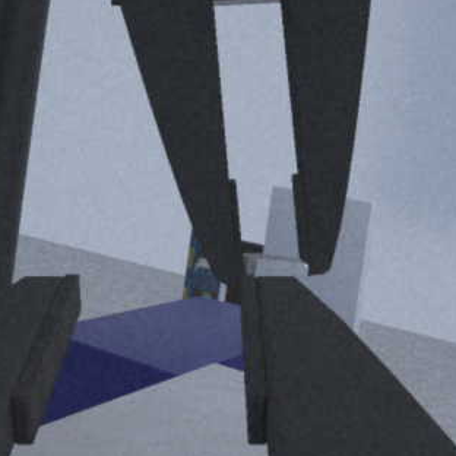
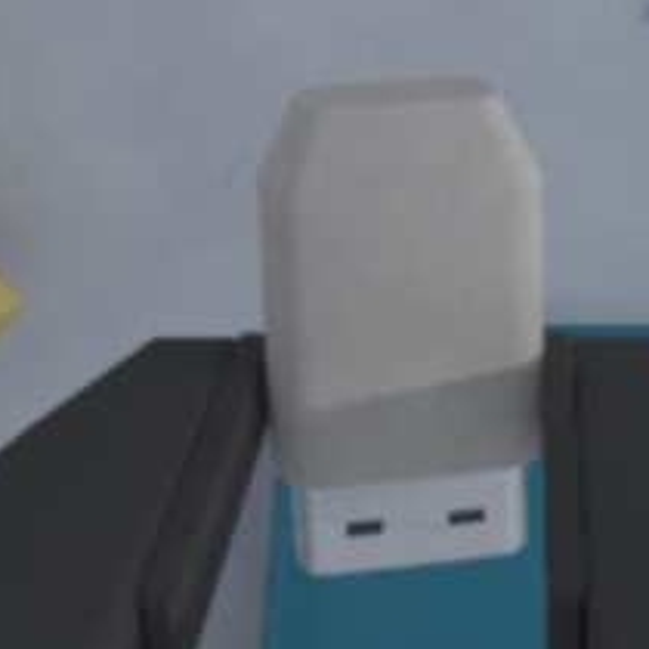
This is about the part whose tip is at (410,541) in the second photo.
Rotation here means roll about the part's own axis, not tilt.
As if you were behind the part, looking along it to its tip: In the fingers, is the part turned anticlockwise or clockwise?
anticlockwise
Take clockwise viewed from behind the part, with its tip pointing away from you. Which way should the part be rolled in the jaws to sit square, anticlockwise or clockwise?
clockwise
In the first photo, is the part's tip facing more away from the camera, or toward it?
toward
